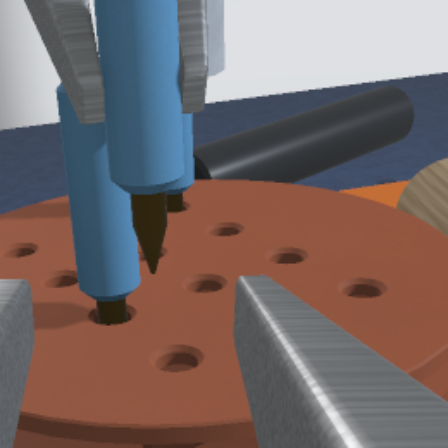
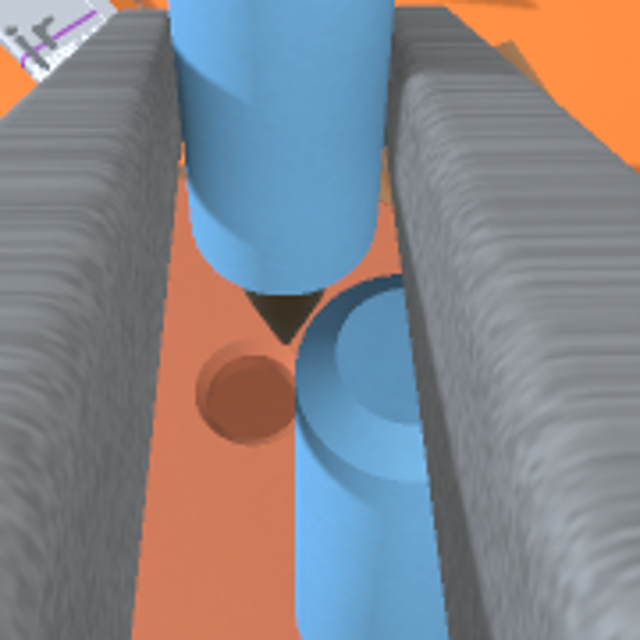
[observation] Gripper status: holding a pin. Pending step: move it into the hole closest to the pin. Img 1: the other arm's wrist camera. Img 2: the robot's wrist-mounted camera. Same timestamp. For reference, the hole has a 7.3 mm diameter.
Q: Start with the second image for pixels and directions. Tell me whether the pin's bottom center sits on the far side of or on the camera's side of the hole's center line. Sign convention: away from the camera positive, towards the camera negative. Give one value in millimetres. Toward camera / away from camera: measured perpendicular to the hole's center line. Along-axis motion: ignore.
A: -3.3

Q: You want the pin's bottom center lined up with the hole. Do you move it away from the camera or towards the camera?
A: Away

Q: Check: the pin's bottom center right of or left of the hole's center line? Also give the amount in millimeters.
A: 2.5 mm right

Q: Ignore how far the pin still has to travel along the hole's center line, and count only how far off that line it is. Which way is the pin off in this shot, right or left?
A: It's off to the right.
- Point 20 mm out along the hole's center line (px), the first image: [170, 246]

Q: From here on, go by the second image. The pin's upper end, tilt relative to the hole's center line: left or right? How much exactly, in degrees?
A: 0.0°
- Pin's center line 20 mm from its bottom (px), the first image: [145, 150]
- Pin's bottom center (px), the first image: [153, 272]
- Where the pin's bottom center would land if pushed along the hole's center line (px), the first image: [158, 350]
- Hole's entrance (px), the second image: [253, 391]
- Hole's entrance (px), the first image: [176, 357]
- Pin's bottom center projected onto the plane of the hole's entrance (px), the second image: [286, 428]
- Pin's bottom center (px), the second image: [285, 339]
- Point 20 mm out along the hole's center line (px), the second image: [247, 260]
